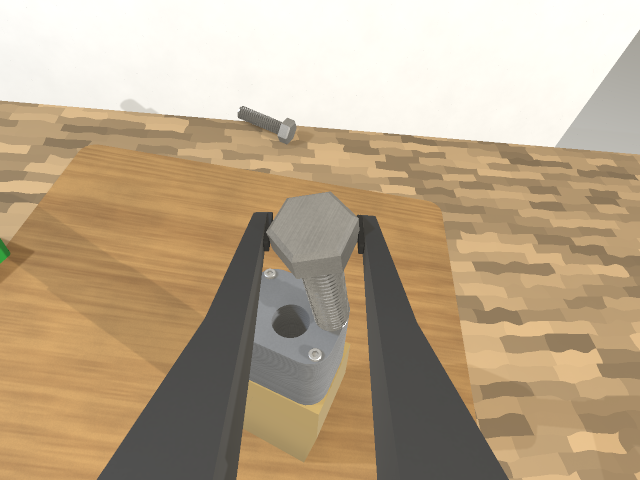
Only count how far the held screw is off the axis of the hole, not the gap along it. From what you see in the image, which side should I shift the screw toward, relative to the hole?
The left
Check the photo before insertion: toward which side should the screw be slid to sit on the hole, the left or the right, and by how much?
The left, 18.0 mm
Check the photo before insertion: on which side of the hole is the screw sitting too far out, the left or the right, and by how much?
The right, 18.0 mm
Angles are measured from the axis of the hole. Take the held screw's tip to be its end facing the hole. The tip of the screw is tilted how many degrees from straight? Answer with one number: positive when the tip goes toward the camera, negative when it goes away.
-9°
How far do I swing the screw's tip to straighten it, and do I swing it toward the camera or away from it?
9°, toward the camera
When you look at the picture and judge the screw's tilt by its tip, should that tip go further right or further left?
The tip should go further left.
